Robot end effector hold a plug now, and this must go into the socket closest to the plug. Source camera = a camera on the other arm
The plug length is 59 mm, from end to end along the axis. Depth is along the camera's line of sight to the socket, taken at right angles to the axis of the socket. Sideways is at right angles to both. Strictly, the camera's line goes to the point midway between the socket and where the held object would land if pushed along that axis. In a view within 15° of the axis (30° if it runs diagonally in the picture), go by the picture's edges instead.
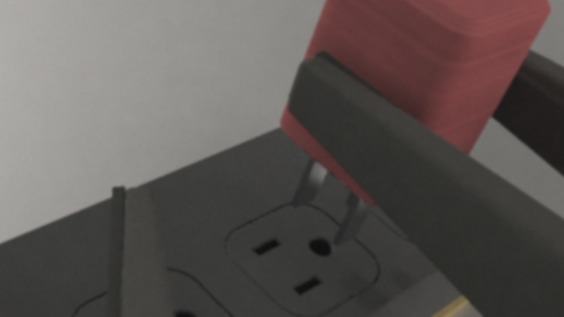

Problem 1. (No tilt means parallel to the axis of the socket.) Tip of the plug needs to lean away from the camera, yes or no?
Yes
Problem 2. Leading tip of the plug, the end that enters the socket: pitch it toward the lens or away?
Away
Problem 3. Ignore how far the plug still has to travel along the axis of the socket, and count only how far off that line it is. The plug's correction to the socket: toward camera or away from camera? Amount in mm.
Toward camera, 7.9 mm.
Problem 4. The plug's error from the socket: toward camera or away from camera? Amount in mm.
Away from camera, 7.9 mm.
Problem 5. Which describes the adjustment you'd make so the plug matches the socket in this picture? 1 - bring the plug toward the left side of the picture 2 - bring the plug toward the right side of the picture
1
